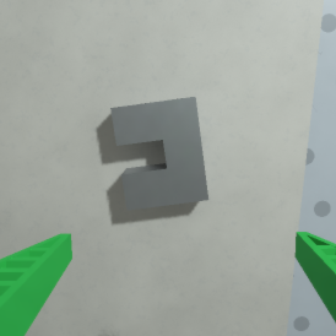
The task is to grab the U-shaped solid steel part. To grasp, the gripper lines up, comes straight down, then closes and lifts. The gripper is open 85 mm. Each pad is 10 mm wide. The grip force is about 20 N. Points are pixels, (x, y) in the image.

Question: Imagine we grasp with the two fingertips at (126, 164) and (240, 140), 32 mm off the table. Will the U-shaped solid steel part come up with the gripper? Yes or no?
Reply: No
